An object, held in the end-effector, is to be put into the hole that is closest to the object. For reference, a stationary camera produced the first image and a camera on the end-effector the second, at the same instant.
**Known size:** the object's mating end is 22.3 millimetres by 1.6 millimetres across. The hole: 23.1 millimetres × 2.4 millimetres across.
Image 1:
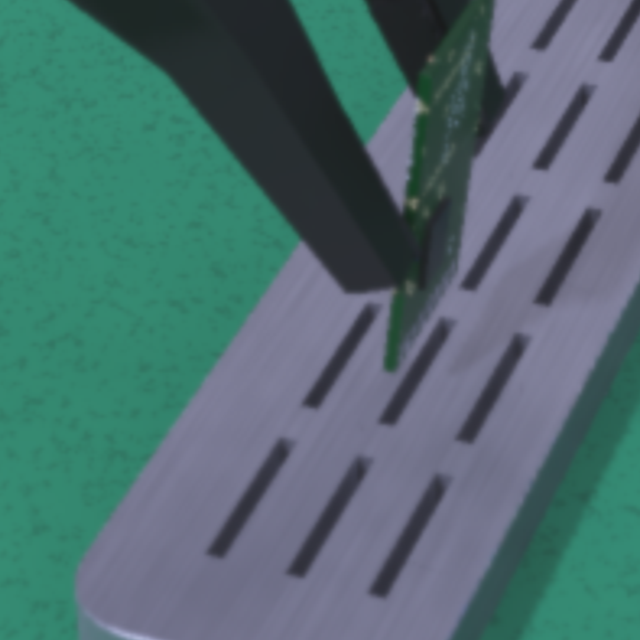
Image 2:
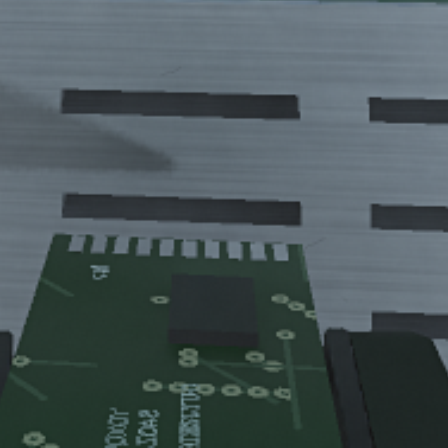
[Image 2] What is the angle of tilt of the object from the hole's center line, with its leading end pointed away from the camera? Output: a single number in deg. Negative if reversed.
+7
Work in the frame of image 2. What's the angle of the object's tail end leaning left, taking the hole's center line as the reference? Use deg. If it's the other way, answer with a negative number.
+1
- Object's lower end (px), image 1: [420, 322]
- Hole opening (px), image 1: [418, 370]
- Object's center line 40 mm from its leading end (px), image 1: [456, 51]
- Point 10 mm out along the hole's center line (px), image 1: [417, 306]
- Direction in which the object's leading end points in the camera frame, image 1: [-0.05, 0.77, 0.63]
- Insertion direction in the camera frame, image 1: [0.07, 0.80, 0.60]
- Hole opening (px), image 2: [180, 209]
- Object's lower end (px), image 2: [176, 247]
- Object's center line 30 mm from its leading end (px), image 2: [165, 434]
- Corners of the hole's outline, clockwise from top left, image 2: [61, 193], [300, 201], [301, 226], [61, 217]
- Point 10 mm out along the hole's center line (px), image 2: [179, 266]
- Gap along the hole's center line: 7.5 mm
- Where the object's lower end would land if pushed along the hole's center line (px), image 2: [177, 206]
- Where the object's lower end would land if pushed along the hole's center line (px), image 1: [421, 369]
